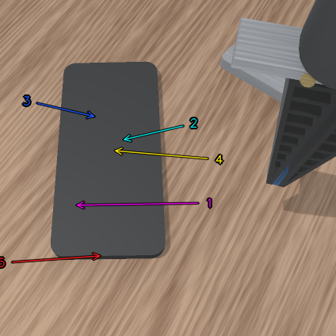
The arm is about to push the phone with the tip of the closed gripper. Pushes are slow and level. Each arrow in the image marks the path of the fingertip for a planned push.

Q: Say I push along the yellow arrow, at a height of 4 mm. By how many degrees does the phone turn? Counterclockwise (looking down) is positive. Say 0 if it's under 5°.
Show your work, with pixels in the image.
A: The push goes from [207, 158] to [115, 150].
In the image, it goes mostly left.
The center of mass is at [109, 150].
The push's line passes through the center of mass.
Pushing left, through the center of mass, slides it with almost no turn.
Answer: 0
